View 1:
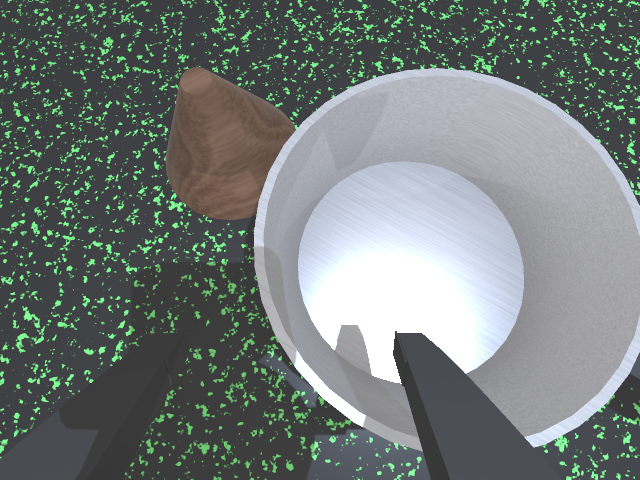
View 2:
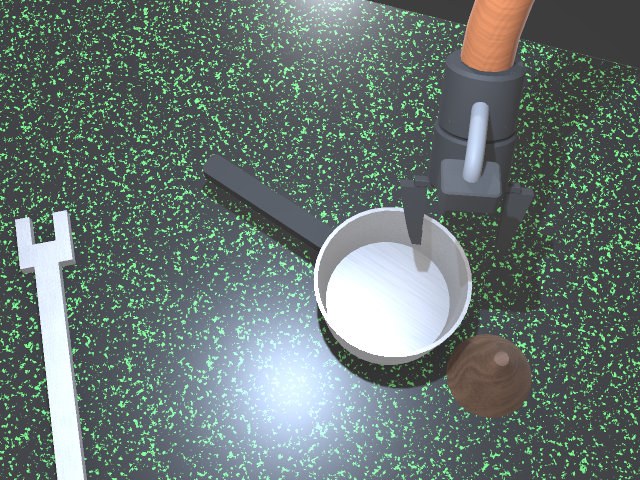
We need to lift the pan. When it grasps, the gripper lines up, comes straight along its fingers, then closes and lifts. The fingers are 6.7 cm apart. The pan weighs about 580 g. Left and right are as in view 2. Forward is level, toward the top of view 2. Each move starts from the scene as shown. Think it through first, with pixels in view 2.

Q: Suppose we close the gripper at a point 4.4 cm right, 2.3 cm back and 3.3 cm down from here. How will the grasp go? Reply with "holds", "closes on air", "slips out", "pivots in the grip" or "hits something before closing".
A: Open fingertips: [464, 278] and [536, 283]
Their height above the table: 3.2 cm
Way in: a finger hits the pan at [461, 247].
Answer: hits something before closing

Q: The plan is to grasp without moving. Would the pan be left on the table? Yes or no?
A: Open fingertips: [420, 242] and [494, 247]
Their height above the table: 6.6 cm
Way in: clear.
Between the pads: nothing. They close 0.3 cm to the side of it.
Answer: Yes
